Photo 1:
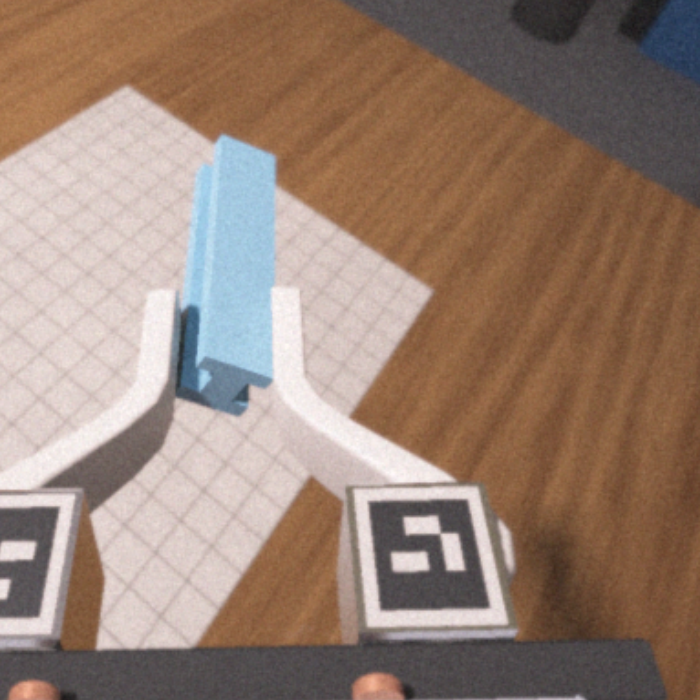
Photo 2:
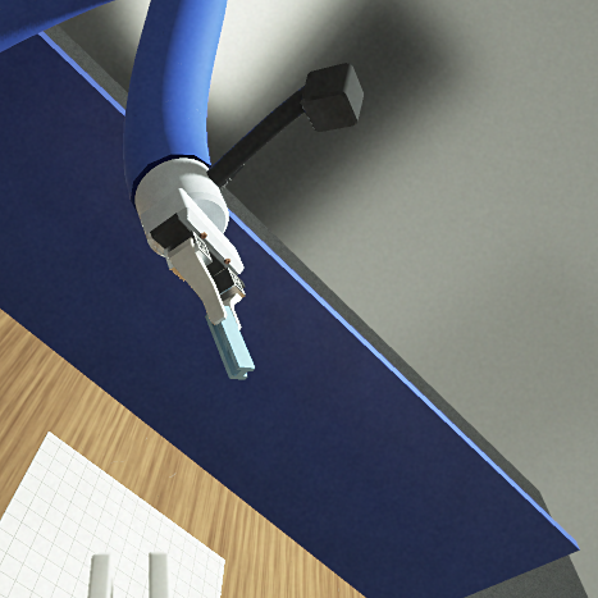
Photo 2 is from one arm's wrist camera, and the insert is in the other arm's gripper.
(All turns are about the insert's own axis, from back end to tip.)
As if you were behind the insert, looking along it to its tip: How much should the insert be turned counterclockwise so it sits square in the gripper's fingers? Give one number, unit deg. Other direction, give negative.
28.7
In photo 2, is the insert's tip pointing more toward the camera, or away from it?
Toward
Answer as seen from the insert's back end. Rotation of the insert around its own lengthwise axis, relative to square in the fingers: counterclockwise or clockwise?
Clockwise
